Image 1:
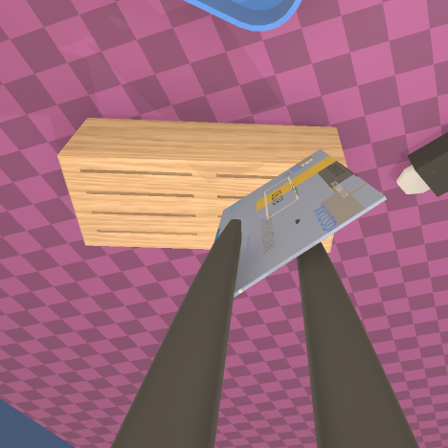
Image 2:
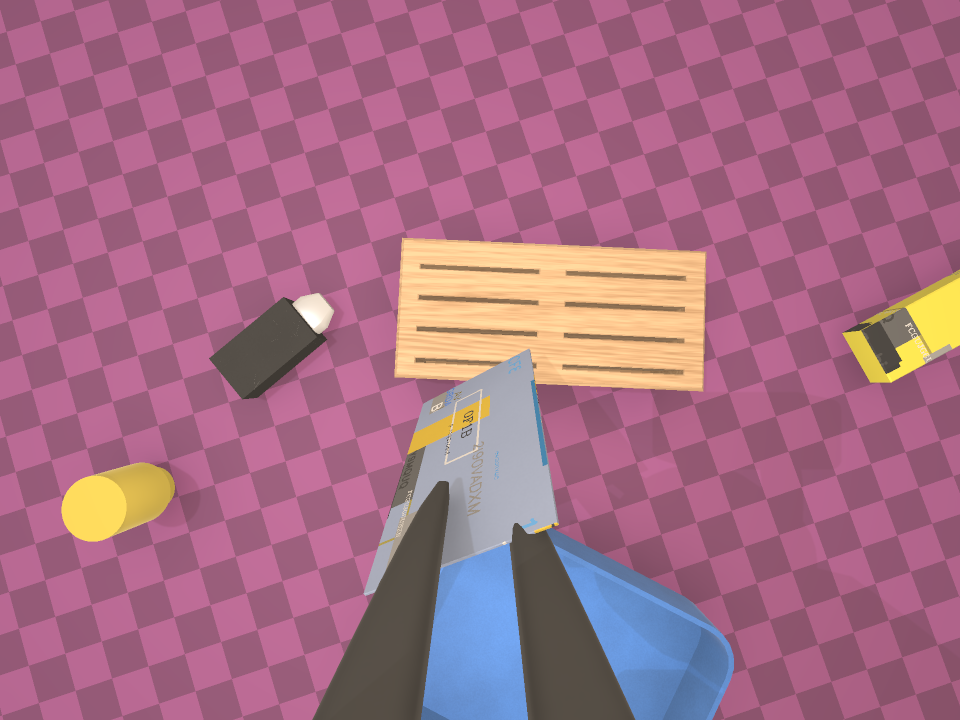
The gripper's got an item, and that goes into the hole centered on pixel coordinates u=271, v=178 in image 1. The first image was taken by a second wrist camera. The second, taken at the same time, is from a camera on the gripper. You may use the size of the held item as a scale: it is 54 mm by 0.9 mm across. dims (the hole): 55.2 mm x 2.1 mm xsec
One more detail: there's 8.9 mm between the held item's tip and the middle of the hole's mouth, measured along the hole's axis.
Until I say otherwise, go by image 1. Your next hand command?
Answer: Tilt the item's back end 3° to the left and 30° further from the camera, pivoting on its tip. Roll it 34° clockwise, as seen from its back end. Shift the item 7 mm further from the camera. Then slide it straight in.

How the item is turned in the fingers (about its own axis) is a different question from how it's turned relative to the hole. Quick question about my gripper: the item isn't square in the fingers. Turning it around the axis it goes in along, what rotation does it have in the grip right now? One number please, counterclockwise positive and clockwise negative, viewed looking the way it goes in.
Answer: 32°

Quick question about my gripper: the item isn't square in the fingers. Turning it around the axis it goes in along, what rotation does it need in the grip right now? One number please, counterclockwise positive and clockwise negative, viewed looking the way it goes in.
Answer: -32°
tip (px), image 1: (272,180)
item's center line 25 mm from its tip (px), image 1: (275,193)
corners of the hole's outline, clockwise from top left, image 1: (217,174), (326,178), (325,181), (217,177)
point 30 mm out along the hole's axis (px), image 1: (271,225)
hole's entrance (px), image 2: (475,362)
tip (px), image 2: (474,377)
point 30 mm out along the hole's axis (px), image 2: (474,360)
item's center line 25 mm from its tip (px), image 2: (470,411)
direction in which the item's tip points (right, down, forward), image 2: [0.04, -0.46, 0.89]
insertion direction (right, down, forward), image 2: [0.00, 0.04, 1.00]
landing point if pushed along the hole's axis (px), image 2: (474,377)
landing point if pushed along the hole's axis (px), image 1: (272,167)
